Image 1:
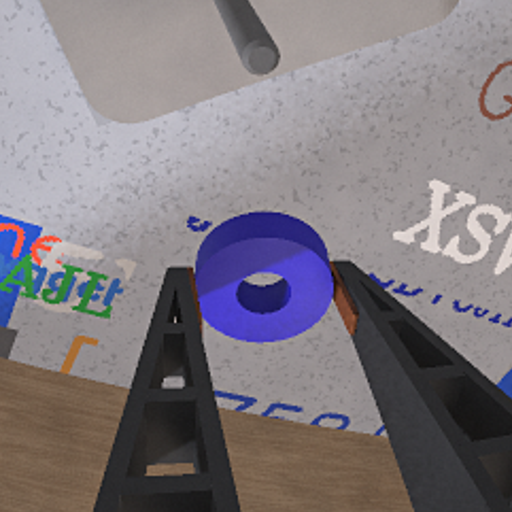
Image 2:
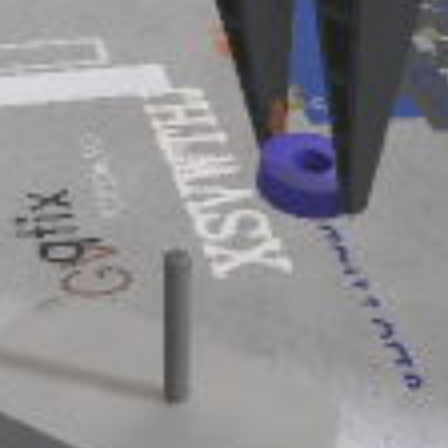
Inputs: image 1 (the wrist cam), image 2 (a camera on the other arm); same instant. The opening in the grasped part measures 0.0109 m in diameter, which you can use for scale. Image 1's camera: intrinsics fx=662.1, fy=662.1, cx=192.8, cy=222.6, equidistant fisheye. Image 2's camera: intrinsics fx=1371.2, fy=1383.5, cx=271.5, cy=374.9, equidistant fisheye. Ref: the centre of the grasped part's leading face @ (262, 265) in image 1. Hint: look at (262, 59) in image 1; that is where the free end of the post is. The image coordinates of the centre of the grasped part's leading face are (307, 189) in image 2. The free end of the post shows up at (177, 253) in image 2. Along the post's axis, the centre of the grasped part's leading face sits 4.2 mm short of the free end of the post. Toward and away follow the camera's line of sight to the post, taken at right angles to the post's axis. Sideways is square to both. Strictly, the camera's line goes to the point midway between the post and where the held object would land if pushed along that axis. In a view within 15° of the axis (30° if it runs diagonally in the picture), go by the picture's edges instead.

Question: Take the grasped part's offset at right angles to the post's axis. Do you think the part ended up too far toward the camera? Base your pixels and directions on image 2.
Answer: No
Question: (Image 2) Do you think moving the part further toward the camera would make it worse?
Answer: No
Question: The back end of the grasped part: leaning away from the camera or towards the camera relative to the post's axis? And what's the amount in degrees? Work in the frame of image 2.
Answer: towards, 7°
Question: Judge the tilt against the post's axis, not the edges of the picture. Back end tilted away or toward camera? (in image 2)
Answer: toward
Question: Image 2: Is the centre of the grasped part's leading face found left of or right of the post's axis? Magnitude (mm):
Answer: right, 32.5 mm
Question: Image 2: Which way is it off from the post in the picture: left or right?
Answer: Right
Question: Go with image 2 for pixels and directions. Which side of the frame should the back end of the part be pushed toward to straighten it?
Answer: Left
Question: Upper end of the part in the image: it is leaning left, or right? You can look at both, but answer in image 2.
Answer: right
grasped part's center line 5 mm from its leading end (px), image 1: (263, 281)
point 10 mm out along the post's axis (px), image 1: (273, 81)
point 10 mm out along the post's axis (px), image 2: (177, 218)
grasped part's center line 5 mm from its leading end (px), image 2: (310, 173)
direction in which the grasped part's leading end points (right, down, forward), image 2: [-0.13, 0.73, 0.67]
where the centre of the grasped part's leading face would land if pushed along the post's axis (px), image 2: (306, 203)
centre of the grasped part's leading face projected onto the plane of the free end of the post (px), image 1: (258, 252)
